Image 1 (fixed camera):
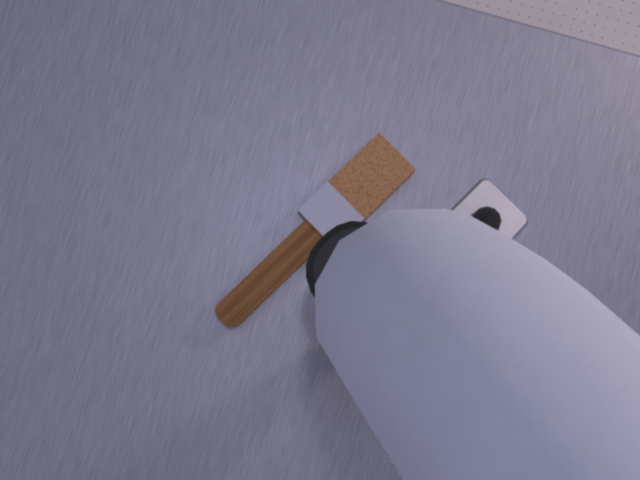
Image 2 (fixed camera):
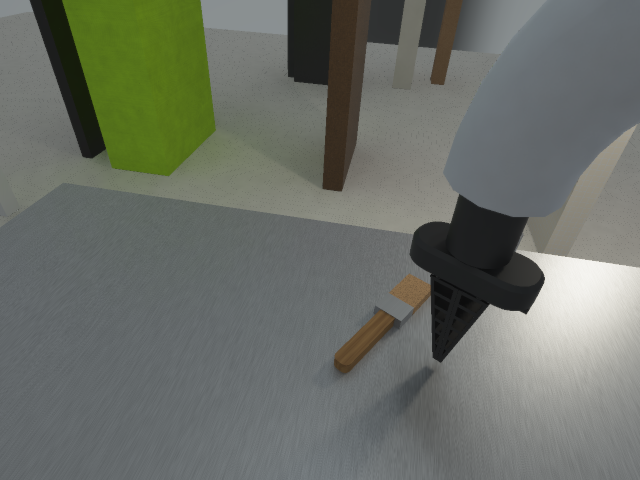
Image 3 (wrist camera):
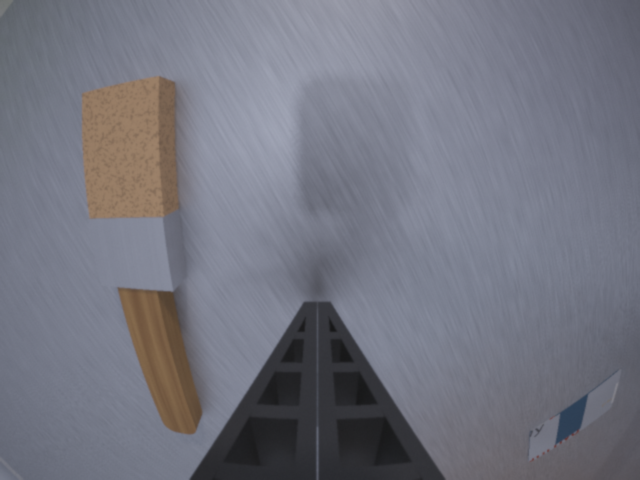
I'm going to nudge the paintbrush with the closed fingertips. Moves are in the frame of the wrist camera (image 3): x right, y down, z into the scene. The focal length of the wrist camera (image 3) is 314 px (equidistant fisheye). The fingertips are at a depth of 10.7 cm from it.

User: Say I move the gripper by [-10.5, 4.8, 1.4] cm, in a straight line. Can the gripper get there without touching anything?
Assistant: No.

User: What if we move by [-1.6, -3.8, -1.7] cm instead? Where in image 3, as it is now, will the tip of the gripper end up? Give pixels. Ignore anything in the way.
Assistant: [261, 197]

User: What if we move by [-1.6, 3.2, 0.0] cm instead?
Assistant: [275, 394]
